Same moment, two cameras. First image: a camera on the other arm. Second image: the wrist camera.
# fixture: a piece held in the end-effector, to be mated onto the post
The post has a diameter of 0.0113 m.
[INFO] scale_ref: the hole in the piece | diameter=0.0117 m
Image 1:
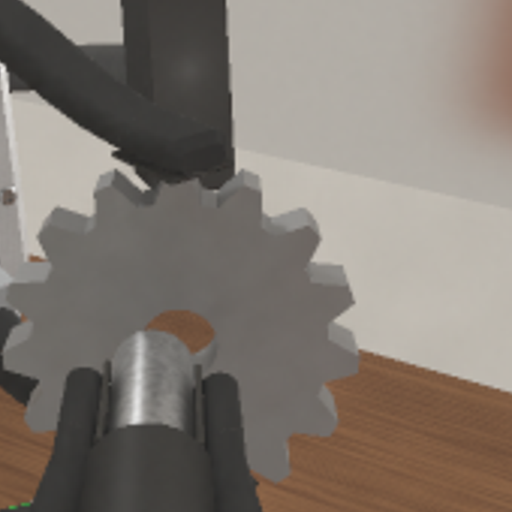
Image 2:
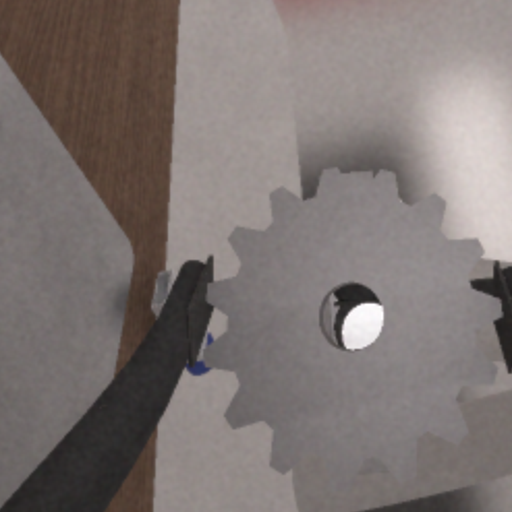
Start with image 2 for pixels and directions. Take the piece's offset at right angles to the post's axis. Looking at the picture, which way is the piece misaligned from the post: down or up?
Up
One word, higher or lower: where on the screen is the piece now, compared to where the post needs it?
higher
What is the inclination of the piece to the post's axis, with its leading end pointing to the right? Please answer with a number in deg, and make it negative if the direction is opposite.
+4
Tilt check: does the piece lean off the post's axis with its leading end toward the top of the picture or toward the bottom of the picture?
down
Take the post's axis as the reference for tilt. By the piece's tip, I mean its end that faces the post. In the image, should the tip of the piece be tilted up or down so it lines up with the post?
up
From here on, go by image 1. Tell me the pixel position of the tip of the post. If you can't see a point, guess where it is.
x=152, y=366
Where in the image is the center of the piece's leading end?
x=179, y=345
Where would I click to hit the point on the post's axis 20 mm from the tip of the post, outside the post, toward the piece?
x=155, y=298
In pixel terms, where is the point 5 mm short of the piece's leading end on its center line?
x=180, y=330
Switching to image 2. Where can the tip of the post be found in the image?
x=369, y=332
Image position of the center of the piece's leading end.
x=353, y=316
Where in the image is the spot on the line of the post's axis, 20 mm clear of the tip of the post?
x=372, y=339
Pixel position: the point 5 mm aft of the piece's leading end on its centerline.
x=352, y=316
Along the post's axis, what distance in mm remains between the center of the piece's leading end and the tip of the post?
11.0 mm
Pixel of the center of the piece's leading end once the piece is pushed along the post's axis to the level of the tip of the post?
x=353, y=314
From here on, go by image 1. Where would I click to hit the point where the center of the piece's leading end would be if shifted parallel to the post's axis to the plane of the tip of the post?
x=179, y=385
